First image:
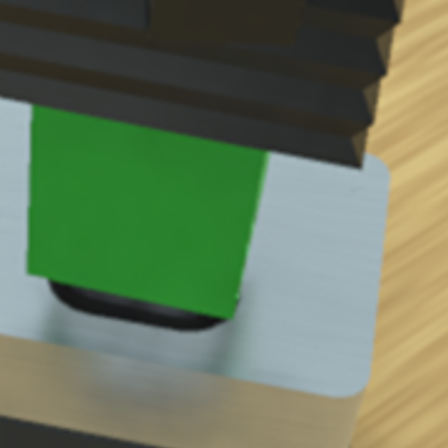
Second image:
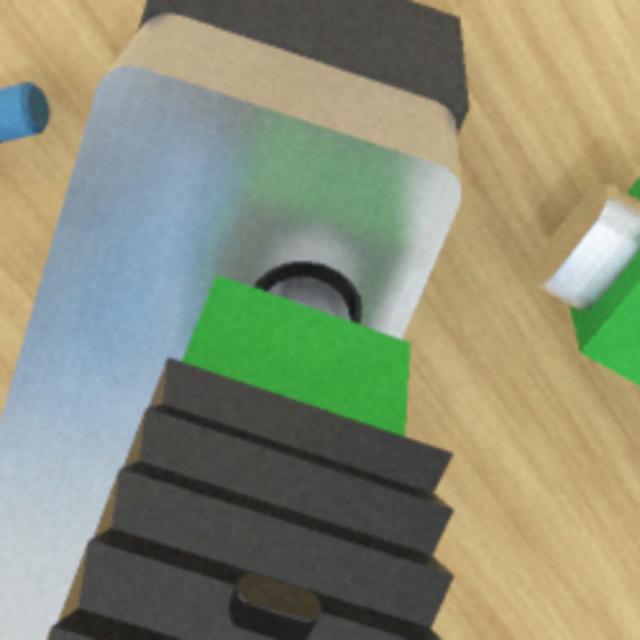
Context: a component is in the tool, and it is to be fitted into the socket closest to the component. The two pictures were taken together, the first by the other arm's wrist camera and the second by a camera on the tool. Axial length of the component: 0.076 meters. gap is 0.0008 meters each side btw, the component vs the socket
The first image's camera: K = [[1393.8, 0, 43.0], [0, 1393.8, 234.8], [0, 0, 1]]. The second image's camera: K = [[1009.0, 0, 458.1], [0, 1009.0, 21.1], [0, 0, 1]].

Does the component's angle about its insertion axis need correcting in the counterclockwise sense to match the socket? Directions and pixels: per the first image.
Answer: Yes.
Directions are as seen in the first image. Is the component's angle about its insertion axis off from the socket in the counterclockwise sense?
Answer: No.
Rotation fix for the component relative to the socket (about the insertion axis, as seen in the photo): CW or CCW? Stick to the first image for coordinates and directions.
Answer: CCW
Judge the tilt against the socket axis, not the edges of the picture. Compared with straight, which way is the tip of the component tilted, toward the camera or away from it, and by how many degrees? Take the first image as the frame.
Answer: Toward the camera, 2°
